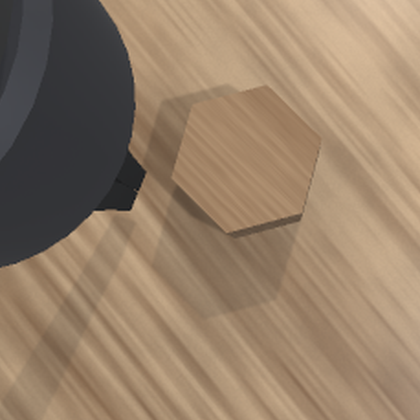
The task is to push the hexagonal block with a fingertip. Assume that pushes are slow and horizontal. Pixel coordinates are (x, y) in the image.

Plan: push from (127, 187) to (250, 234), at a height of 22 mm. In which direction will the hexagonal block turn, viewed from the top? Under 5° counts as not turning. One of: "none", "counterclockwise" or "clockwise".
counterclockwise
